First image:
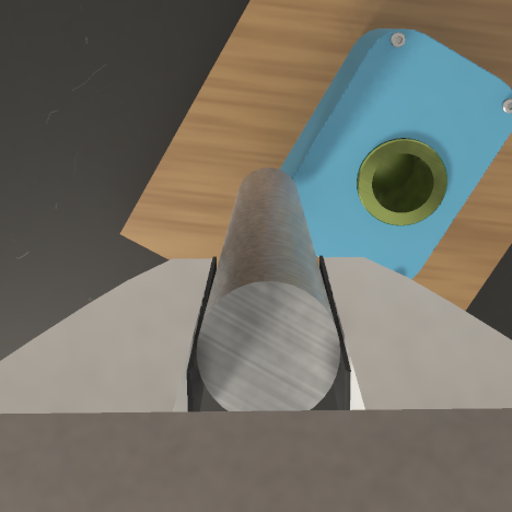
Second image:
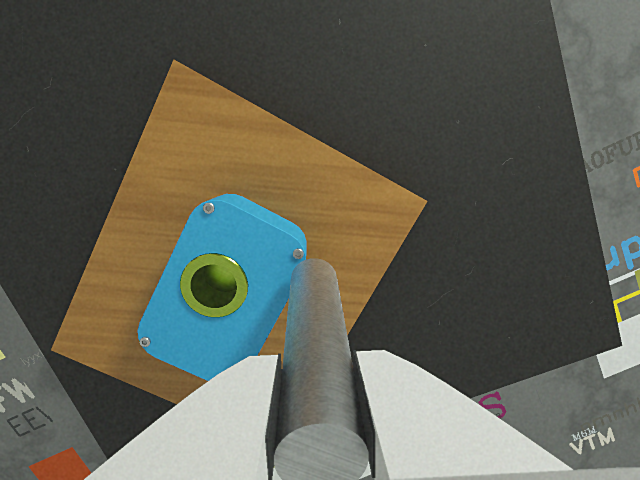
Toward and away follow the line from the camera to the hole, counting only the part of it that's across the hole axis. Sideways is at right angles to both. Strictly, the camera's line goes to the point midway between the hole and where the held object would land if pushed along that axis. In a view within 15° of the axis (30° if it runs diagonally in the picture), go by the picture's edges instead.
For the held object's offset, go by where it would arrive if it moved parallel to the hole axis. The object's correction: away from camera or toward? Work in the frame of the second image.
Away from the camera.
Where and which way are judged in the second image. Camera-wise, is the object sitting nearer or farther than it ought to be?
nearer
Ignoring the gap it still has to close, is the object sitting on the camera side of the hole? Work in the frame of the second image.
Yes
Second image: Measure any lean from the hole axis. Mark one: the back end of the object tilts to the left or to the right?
right
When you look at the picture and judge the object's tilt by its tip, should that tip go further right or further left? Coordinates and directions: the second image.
The tip should go further right.
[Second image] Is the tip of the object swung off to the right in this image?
No.
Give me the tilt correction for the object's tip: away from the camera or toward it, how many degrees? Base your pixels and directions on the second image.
Away from the camera, 6°
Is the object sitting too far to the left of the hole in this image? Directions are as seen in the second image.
No
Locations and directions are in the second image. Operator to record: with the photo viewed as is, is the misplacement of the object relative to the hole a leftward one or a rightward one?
Rightward
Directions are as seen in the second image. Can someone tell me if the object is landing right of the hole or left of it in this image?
It's landing right of it.
